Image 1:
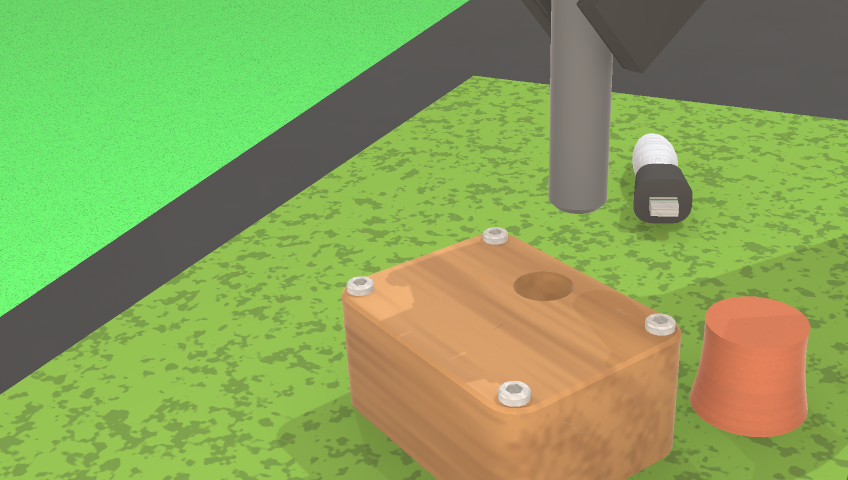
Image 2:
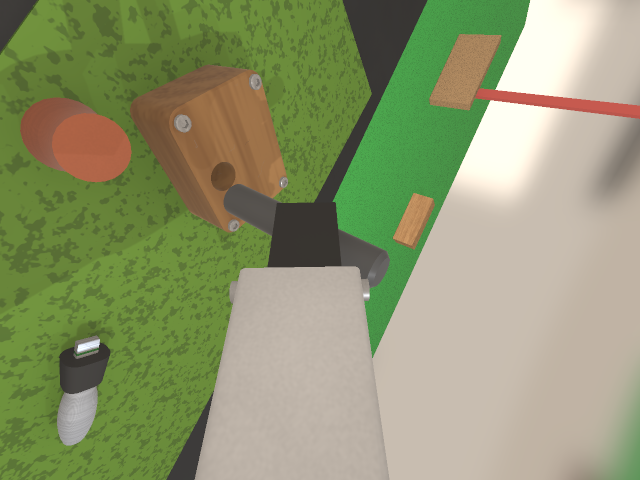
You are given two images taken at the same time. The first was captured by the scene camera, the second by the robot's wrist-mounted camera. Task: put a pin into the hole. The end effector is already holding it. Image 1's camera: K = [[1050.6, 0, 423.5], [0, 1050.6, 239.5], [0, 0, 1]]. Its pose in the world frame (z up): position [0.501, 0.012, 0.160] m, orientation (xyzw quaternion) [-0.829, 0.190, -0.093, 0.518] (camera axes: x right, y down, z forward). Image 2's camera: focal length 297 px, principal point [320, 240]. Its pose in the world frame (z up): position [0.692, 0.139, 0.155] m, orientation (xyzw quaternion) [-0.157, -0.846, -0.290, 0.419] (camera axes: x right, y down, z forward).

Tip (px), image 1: [577, 205]
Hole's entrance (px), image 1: [543, 285]
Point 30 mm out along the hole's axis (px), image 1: [544, 171]
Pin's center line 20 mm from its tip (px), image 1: [579, 125]
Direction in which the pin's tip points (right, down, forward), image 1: [0.04, 0.91, 0.41]
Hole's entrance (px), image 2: [223, 176]
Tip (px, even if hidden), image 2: [234, 197]
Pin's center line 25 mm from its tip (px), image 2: [274, 218]
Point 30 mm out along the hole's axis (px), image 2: [267, 194]
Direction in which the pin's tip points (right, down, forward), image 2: [-0.79, -0.39, 0.47]
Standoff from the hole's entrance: 18.9 mm
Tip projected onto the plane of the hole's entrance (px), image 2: [207, 186]
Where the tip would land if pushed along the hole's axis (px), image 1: [575, 275]
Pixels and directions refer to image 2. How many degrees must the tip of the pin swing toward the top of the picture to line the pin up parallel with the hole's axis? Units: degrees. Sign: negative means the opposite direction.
-2
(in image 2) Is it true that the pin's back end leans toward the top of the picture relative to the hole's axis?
No
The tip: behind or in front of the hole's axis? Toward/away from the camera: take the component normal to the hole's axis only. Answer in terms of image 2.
In front
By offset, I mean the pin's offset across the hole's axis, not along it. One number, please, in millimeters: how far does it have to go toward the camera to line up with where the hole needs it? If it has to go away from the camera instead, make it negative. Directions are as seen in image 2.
-6.6 mm
